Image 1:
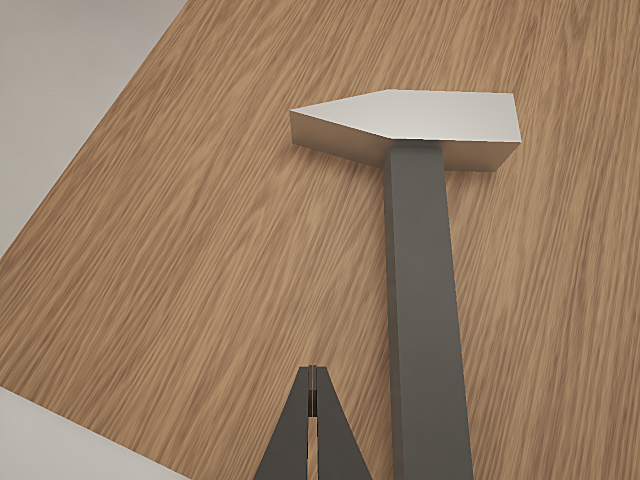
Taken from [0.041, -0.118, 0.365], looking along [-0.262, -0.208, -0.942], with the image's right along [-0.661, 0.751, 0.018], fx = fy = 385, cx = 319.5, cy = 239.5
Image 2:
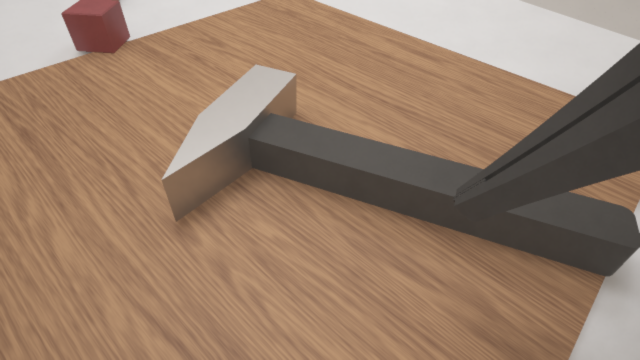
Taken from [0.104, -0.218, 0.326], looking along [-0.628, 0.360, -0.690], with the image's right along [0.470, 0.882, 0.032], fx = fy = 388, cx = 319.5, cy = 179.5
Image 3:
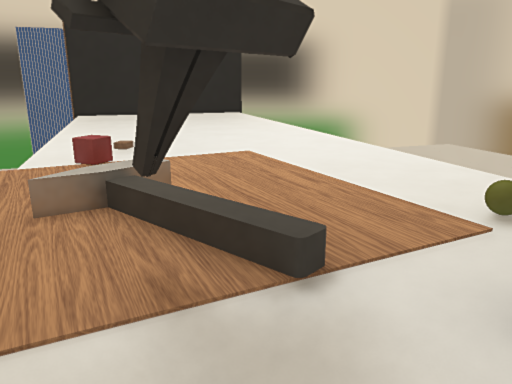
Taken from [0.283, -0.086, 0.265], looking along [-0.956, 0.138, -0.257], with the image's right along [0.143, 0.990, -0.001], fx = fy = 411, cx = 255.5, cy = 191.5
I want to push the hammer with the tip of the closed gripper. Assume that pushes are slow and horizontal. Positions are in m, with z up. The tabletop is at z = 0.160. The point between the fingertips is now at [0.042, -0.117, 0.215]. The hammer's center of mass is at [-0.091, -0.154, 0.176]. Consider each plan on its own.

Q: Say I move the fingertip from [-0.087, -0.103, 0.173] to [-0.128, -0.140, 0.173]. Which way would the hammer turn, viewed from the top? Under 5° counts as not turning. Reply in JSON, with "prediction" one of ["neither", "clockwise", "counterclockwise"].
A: {"prediction": "counterclockwise"}

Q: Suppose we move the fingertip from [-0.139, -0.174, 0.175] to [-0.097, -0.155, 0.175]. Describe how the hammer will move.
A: It slides along with almost no turn.

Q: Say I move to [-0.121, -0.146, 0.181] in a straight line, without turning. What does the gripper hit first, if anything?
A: The hammer

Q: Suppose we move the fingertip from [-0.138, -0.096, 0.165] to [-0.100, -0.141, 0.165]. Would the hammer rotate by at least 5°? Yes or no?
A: No

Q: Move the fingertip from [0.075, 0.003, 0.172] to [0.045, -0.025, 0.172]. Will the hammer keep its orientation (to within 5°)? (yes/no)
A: yes
